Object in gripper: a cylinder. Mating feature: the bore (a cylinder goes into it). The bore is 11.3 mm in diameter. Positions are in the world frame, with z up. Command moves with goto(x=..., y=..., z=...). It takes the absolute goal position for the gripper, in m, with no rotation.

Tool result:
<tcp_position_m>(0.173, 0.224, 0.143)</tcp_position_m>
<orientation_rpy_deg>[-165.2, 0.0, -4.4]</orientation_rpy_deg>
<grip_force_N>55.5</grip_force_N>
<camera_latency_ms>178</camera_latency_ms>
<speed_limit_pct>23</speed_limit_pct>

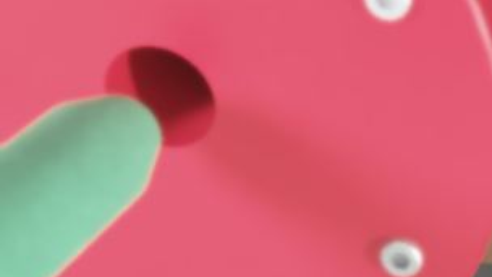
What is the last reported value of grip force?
55.5 N

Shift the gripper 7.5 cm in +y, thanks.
goto(x=0.173, y=0.299, z=0.143)
